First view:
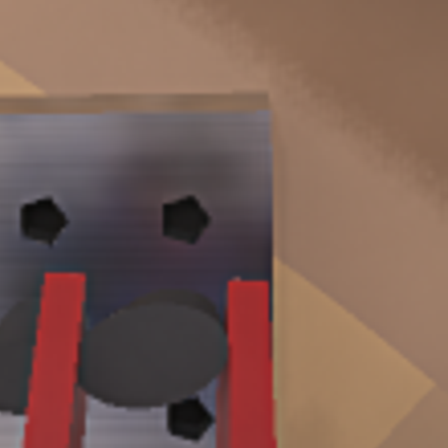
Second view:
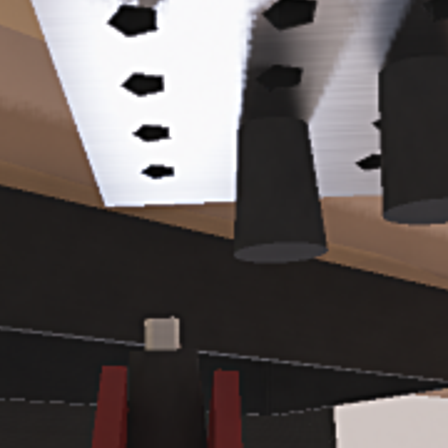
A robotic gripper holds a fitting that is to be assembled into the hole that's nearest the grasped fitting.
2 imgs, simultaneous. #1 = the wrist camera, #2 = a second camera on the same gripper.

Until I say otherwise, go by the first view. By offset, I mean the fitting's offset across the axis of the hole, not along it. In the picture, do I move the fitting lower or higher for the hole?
Move it higher in the picture.
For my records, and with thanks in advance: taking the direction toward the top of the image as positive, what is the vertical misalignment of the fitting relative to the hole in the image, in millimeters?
-4 mm
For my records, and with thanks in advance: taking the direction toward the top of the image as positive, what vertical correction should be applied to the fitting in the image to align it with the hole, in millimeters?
+4 mm
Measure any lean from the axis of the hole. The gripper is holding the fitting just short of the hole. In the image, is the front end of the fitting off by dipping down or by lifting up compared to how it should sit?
down
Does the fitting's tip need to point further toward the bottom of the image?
No
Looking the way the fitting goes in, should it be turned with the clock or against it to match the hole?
With it
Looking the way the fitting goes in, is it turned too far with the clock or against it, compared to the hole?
Against it
